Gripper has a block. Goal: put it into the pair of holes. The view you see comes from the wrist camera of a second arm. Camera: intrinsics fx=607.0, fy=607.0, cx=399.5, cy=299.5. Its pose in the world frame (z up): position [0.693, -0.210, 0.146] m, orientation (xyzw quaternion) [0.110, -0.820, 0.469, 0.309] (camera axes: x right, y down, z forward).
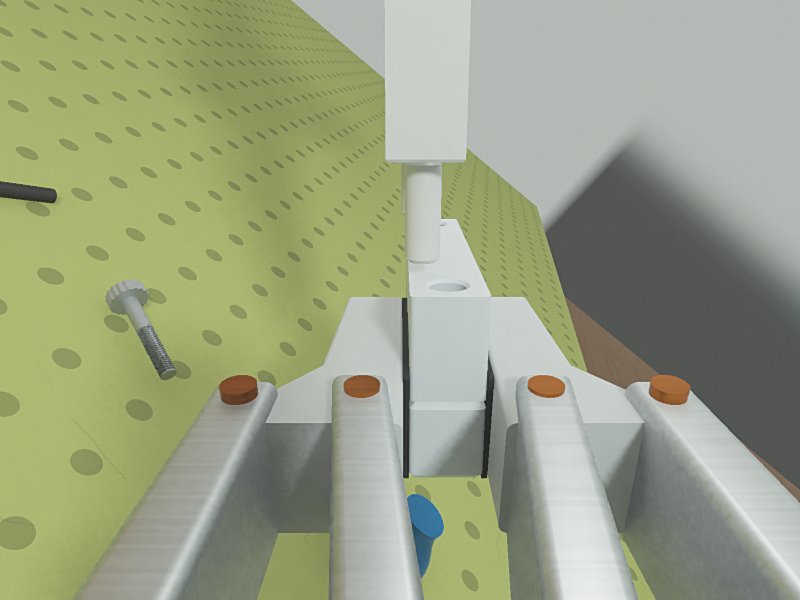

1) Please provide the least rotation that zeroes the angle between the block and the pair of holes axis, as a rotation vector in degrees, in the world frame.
[-1, 0, 1]
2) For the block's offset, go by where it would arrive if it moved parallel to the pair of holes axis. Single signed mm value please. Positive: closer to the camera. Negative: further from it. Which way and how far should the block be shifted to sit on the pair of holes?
3.6
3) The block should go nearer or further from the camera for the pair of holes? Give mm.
Nearer, 3.6 mm.
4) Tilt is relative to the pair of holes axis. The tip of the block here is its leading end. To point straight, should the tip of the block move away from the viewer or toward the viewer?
away
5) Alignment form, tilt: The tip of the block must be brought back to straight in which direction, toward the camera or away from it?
The tip must be brought back 2° away from the camera.
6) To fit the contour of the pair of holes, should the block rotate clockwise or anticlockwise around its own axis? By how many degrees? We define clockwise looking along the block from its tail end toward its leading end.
1 degree clockwise
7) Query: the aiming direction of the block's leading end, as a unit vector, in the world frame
[-0.57, 0.27, -0.78]
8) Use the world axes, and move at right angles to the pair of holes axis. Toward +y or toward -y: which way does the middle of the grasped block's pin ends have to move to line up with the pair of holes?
+y
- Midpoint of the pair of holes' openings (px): (438, 248)
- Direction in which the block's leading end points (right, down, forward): [0.00, 0.96, 0.29]
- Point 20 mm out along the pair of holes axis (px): (441, 126)
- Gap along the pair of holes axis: 0.17 cm
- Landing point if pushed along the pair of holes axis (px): (416, 243)
